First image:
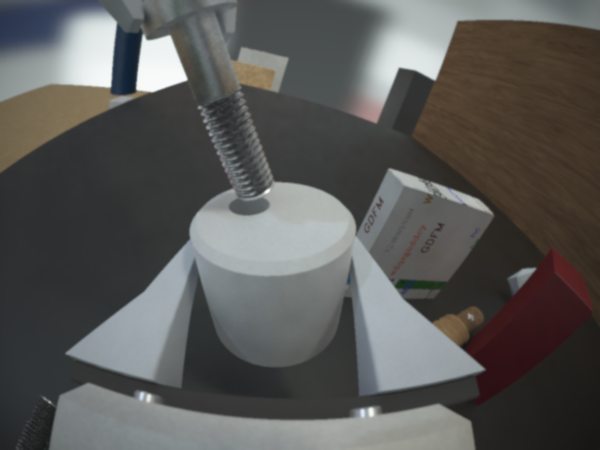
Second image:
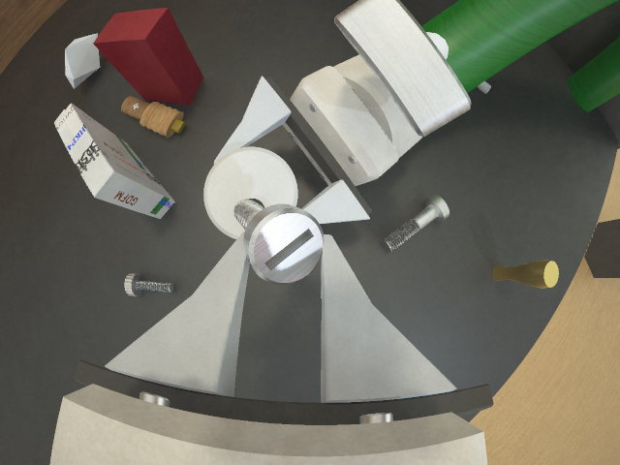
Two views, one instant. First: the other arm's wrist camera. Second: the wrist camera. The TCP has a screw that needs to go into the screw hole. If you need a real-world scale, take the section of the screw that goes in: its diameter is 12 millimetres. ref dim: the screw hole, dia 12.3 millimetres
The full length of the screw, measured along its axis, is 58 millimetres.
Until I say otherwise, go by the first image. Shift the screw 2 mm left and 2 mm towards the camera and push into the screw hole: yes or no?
No. Tilt the screw's tail end 17° right and 5° away from the camera, pivoting on its leading end. Then make that move, and slide it straight in.
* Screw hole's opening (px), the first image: (249, 205)
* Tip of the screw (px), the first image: (255, 189)
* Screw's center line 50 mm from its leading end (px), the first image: (191, 20)
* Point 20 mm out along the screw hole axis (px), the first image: (245, 138)
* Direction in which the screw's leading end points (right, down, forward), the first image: [0.25, 0.75, 0.62]
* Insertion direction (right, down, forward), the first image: [-0.03, 0.85, 0.52]
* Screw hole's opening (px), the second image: (252, 211)
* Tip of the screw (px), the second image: (245, 211)
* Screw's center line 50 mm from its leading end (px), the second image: (280, 241)
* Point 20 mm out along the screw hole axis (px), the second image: (249, 213)
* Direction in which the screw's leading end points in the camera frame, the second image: [-0.41, -0.24, 0.88]
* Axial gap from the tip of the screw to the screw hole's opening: 4 mm
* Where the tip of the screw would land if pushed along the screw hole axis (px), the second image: (246, 210)
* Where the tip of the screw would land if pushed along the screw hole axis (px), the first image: (256, 201)
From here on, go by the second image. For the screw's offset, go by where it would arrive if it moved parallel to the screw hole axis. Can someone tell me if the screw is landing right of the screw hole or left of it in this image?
It's landing left of it.
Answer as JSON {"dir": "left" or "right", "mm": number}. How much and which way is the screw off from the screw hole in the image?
{"dir": "left", "mm": 3}
